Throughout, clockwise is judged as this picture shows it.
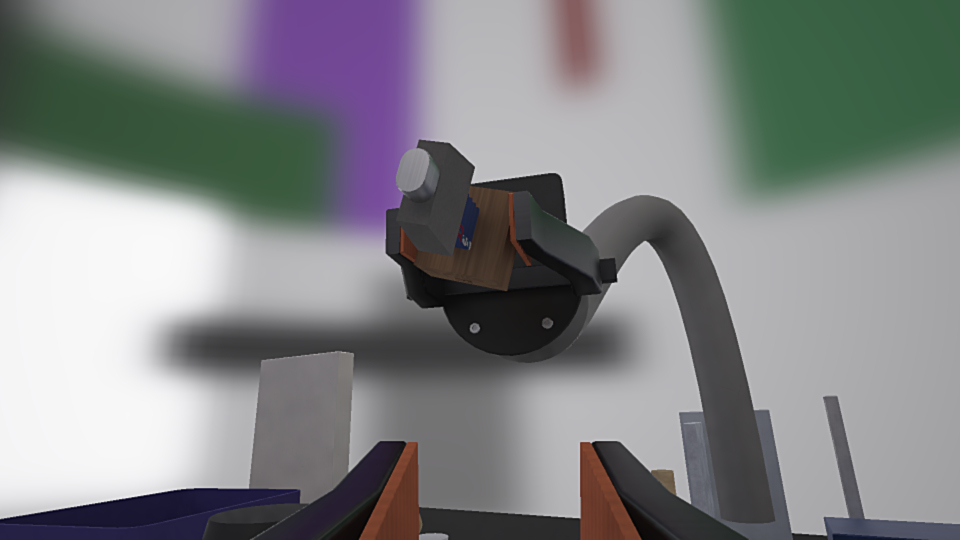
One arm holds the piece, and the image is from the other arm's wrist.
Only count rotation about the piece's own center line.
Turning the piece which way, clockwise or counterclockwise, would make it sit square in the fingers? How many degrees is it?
16° counterclockwise
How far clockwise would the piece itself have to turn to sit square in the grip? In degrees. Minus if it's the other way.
-16
